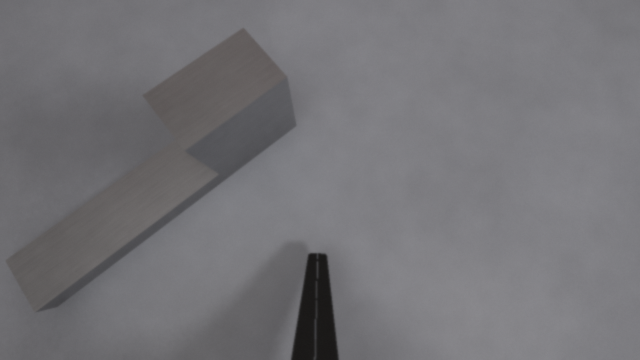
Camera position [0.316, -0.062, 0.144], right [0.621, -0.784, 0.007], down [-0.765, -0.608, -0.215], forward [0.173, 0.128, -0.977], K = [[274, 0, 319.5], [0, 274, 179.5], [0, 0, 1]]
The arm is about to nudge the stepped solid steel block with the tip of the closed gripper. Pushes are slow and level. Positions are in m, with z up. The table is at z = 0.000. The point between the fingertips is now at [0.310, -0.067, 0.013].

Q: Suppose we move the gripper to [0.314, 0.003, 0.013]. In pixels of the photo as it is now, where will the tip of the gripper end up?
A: [211, 160]

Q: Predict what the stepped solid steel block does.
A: It slides along with almost no turn.
